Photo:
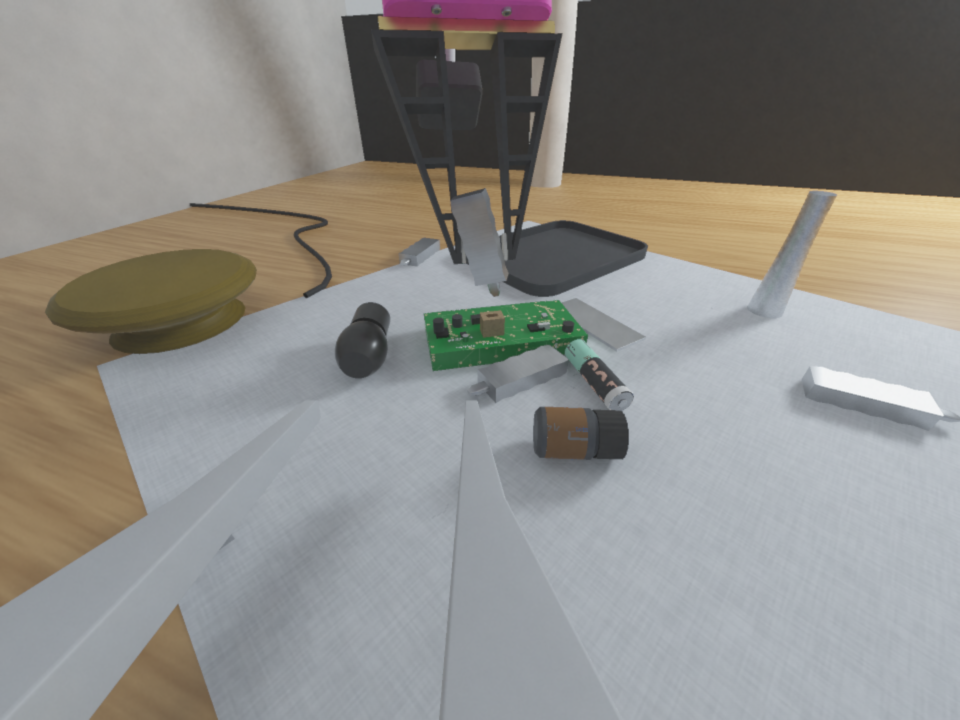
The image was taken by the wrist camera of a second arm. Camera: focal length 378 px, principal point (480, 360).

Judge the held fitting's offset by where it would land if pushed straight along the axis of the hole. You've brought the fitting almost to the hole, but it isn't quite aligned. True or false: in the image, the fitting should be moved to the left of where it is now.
True

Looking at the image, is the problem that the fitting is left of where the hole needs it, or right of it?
It's right of it.

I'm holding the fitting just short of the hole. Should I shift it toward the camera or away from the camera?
I should shift it toward the camera.

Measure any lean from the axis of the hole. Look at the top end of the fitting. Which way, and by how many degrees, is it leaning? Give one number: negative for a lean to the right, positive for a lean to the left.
+16°

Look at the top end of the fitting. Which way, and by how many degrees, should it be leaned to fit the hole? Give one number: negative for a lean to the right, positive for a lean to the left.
-16°

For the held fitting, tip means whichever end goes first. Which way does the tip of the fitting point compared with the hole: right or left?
Right
